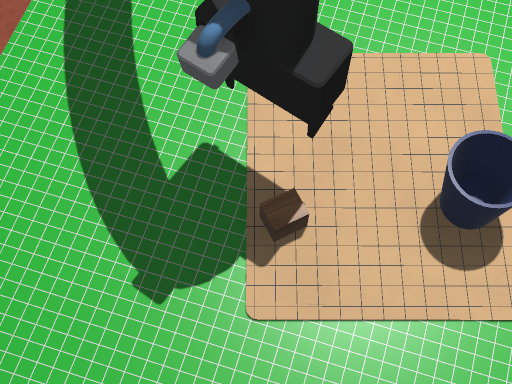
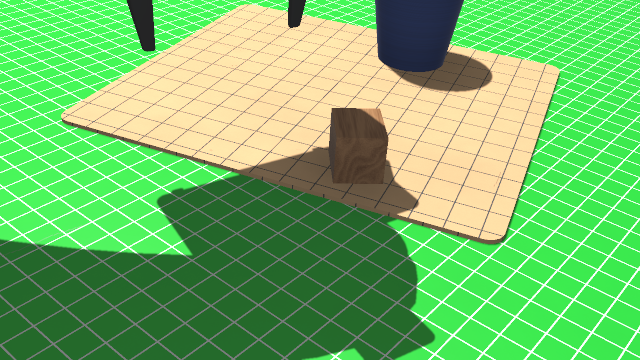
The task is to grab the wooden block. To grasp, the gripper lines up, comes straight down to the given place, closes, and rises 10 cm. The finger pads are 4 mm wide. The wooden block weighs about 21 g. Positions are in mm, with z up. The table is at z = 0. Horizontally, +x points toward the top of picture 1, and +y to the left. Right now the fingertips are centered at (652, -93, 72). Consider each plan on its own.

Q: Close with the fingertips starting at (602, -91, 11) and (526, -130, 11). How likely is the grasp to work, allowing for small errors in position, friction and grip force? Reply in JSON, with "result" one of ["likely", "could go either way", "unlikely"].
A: {"result": "likely"}

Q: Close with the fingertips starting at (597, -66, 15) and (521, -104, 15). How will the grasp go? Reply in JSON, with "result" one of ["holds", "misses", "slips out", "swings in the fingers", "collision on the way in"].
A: {"result": "misses"}

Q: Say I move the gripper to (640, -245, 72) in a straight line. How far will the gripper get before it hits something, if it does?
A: About 127 mm

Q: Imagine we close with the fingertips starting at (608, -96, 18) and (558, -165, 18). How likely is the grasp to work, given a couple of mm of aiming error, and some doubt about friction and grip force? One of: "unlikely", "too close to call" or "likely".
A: unlikely

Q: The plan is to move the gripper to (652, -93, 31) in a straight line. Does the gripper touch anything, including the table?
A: No

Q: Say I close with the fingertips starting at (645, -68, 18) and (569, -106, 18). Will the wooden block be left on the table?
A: Yes

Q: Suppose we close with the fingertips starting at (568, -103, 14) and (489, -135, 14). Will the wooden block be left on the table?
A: Yes.

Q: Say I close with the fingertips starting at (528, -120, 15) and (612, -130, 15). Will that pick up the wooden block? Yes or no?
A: No

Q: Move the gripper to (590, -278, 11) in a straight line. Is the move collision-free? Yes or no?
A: No

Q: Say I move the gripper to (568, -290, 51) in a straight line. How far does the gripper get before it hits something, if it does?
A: About 128 mm

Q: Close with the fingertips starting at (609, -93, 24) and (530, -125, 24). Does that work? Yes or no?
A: Yes

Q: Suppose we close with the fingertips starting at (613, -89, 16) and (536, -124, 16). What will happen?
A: It's held firmly, and lifts cleanly.

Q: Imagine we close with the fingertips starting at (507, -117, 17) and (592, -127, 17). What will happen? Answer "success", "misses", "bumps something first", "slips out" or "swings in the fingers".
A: slips out

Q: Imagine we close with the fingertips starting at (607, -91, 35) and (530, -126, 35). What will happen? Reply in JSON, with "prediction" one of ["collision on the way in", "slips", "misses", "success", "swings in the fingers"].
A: {"prediction": "misses"}

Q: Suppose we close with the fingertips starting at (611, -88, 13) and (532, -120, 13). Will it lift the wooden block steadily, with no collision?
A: Yes.

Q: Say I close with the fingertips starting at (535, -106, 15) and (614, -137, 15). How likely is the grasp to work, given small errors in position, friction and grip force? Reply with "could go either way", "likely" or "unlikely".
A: unlikely
